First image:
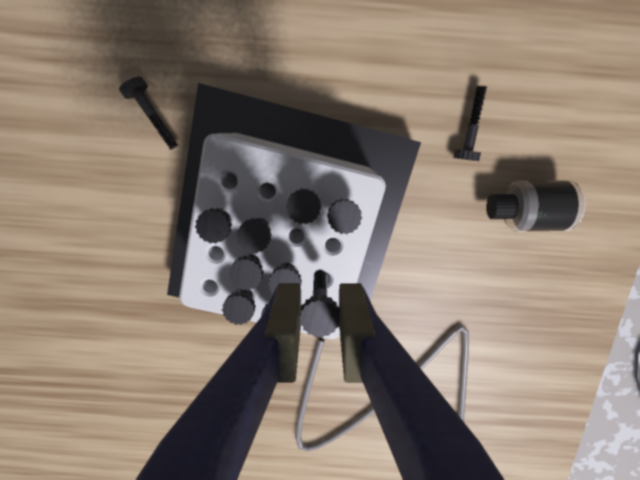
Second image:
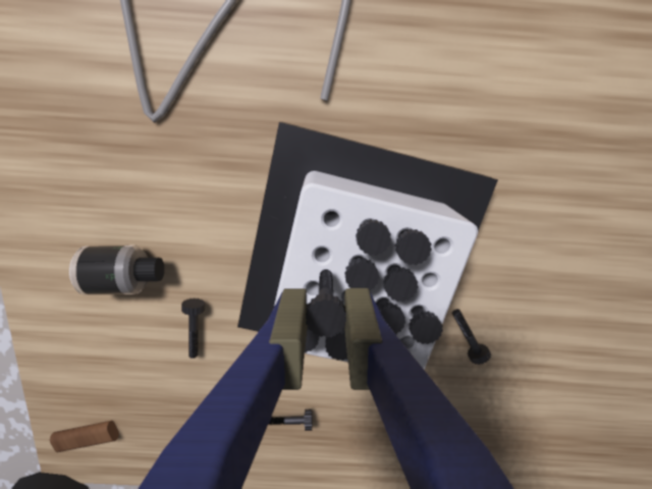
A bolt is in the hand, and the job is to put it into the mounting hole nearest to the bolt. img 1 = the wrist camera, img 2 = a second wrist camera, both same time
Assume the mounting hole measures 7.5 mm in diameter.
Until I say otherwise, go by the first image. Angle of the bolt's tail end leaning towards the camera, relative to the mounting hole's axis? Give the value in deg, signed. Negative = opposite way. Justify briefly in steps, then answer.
Leading end at (320, 275)
30 mm back along its center line: (320, 306)
If it were straight, that would be at (319, 305)
The difference has a component of 1.1 px away from the camera
At about 2.45 px/mm, that's 1.1 / 2.45 = 0.4 mm
Its tail end leans asin(0.4 / 30) = 1° that way, so its leading end points towards the camera
Final answer: -1

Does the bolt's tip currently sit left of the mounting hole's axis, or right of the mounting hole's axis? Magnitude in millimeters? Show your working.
Leading end at (320, 275), mounting hole at (323, 279)
Gap along the axis ≈ 8.6 mm
Pushed straight in, it lands at (320, 268)
Its miss has a component of 3.5 px left
Scale that way ≈ 2.12 px/mm
Offset = 3.5 / 2.12 = 1.7 mm
Final answer: 1.7 mm left

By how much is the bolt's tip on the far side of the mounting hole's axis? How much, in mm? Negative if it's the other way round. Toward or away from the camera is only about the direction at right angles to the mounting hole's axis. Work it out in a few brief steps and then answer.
The first image: leading end at (320, 275), mounting hole at (323, 279)
The second image: leading end at (325, 274), mounting hole at (322, 255)
Let g be the gap along the axis, d the offset away from the first image's camera, and s the offset to the right in the first image
s ≈ -1.7 mm
In the first image it looks -2.1 mm out along the axis: 0.38 g + 0.92 d + 0.01 s = -2.1
In the second image it looks 8.4 mm out along the axis: 0.34 g - 0.94 d + 0.01 s = 8.4
Solving: g = 8.6 mm, d = -5.8 mm
Final answer: -5.8
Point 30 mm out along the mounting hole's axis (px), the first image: (323, 308)
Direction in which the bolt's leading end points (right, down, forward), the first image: [0.00, -0.30, 0.95]
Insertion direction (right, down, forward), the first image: [0.01, -0.28, 0.96]
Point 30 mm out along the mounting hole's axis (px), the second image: (322, 282)
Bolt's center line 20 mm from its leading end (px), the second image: (325, 294)
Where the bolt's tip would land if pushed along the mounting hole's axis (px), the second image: (325, 267)

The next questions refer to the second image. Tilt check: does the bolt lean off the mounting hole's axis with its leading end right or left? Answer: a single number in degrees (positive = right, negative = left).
0

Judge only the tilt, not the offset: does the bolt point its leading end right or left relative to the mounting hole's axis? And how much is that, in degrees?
0°
